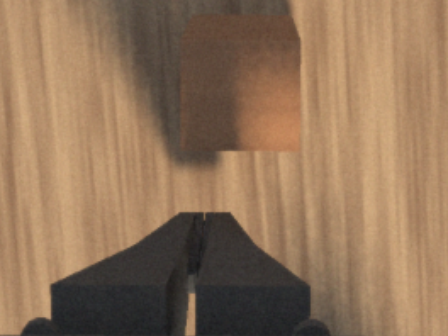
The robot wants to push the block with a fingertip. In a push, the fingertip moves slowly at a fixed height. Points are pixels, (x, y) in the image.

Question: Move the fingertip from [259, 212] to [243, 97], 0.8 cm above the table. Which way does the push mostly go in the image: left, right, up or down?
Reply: up

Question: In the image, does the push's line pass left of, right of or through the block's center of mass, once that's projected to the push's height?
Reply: Through it

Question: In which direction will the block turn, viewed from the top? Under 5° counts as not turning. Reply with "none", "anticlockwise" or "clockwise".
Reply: none
